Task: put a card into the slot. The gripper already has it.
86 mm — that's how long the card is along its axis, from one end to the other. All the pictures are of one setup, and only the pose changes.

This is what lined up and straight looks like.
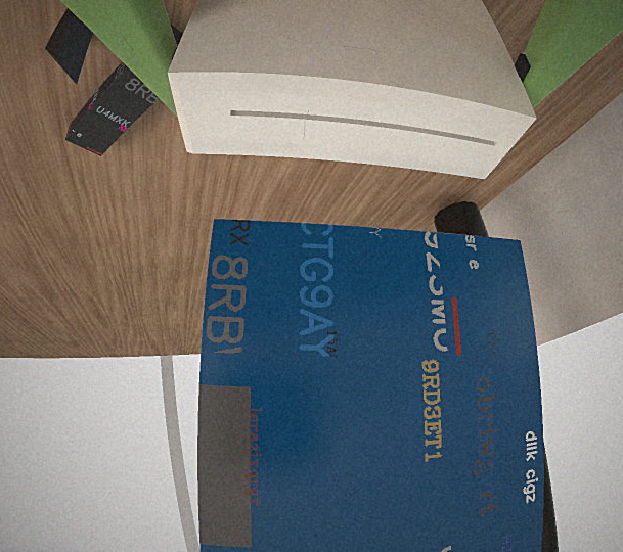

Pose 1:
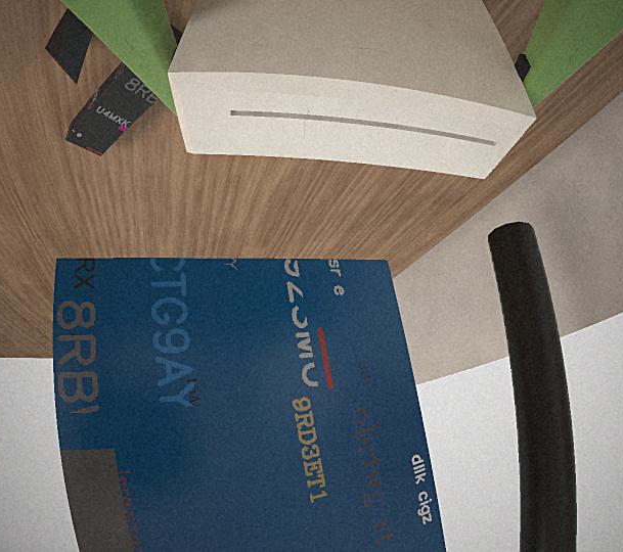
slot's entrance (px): (373, 123)
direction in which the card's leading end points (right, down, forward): [-0.18, -0.93, 0.31]

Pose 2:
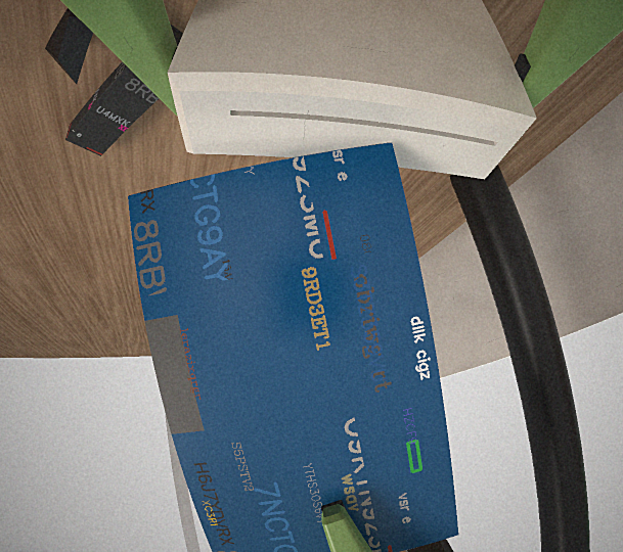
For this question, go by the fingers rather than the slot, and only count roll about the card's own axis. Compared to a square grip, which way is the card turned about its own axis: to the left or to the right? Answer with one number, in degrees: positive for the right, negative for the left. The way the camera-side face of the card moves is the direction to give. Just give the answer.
0
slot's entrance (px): (373, 123)
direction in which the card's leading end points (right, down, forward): [-0.19, -0.98, 0.03]

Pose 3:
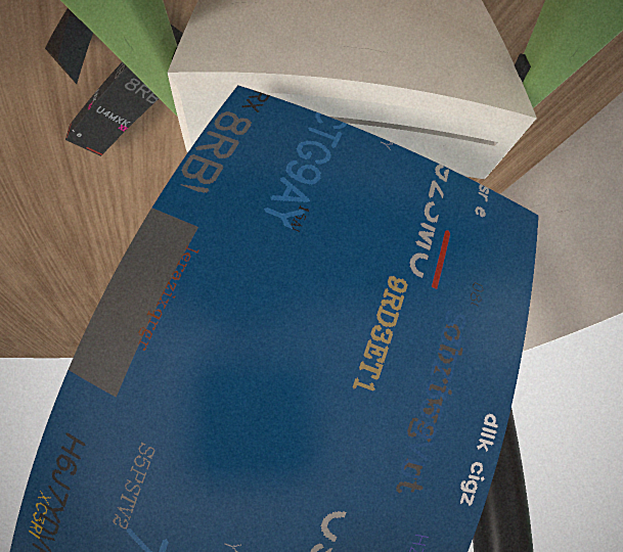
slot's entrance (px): (373, 123)
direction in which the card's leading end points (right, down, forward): [0.33, -0.86, 0.38]

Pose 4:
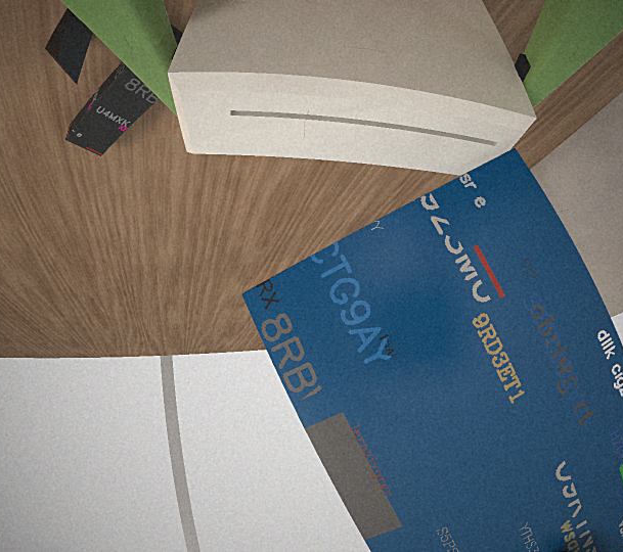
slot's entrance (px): (373, 123)
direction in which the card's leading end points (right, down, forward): [-0.44, -0.87, 0.21]

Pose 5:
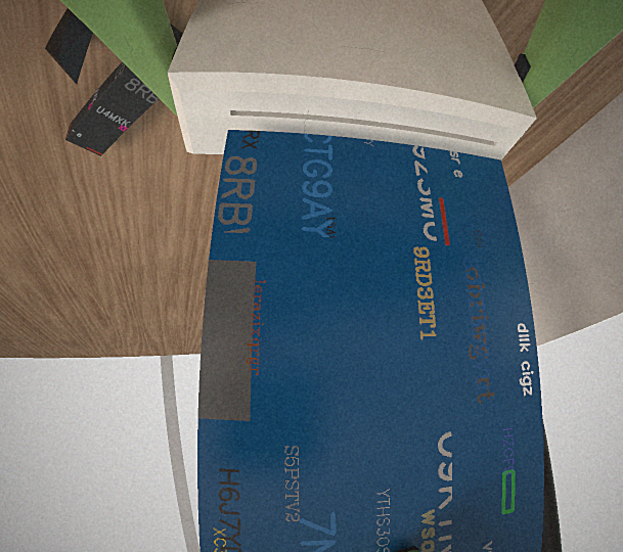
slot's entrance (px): (373, 123)
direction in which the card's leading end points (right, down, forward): [-0.01, -0.94, 0.34]

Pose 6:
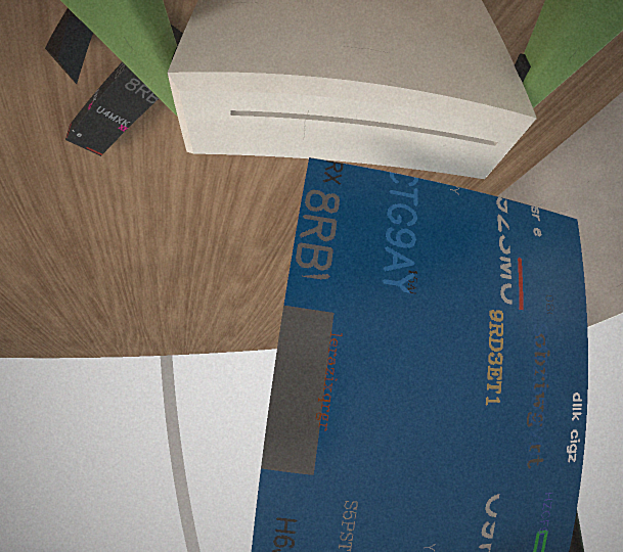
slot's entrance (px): (373, 123)
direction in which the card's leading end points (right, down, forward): [0.12, -0.94, 0.31]

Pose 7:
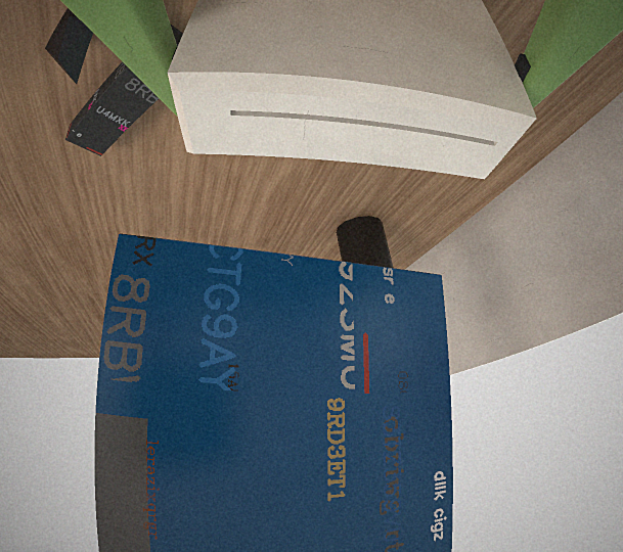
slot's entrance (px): (373, 123)
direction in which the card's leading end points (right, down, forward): [-0.01, -0.94, 0.33]
